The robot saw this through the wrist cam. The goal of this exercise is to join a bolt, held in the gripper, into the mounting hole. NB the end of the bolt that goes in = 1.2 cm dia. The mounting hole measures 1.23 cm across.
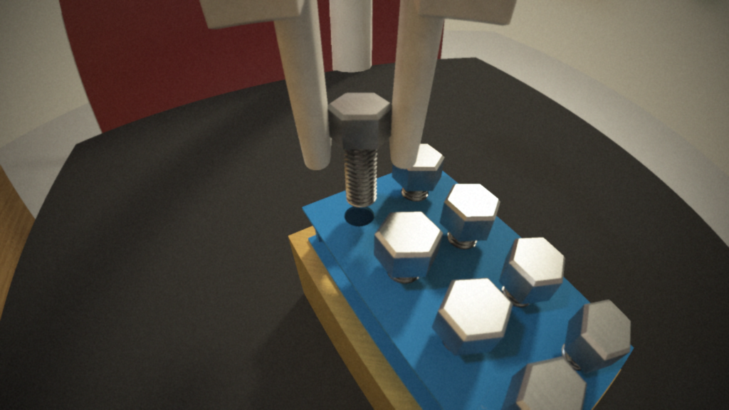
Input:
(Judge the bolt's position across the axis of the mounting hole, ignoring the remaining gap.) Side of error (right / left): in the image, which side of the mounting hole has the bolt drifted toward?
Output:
Right
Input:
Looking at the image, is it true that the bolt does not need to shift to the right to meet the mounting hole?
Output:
Yes
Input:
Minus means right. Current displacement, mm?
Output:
-0.8 mm
